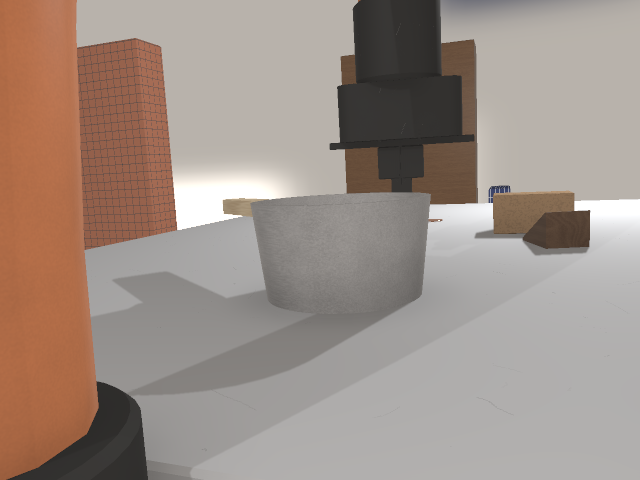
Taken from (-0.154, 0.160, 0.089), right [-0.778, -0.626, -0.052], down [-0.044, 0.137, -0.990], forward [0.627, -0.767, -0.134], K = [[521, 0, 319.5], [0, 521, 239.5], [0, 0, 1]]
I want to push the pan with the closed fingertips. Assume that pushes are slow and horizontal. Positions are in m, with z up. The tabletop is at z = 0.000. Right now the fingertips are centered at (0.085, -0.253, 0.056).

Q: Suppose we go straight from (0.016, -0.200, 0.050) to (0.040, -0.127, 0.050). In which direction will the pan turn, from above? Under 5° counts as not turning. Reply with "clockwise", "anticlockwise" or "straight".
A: clockwise
